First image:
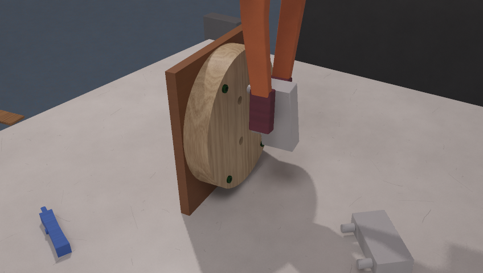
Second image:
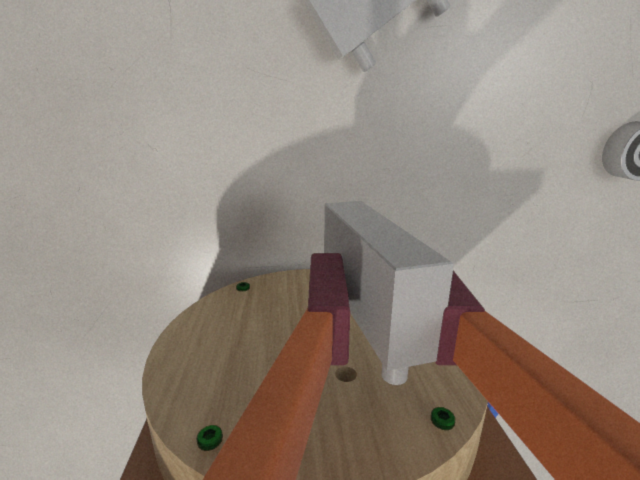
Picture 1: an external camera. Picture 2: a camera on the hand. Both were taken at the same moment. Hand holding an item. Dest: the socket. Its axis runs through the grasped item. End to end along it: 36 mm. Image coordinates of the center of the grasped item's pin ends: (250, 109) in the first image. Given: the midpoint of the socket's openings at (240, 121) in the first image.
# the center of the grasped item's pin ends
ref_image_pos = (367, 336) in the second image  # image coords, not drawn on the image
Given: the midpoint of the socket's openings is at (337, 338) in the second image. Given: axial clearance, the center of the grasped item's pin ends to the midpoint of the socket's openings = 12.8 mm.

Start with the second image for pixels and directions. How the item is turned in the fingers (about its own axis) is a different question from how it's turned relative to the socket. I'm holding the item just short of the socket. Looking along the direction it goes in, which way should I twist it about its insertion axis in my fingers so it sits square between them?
Clockwise
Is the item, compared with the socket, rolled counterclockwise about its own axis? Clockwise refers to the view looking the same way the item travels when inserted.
Yes
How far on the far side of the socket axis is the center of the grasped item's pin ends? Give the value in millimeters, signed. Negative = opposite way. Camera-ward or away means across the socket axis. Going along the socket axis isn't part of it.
-15.2
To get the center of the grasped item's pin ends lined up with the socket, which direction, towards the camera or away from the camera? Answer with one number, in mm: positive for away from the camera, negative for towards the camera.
15.2
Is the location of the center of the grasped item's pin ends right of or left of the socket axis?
Right
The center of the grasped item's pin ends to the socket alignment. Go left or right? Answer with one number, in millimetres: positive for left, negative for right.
10.0
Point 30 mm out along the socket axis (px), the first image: (274, 129)
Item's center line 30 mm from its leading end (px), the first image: (287, 117)
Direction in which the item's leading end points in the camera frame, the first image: [-0.89, -0.22, 0.41]
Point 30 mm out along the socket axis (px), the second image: (339, 263)
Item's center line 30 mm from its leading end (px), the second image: (372, 246)
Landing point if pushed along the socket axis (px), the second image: (365, 369)
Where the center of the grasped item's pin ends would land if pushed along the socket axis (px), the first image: (235, 105)
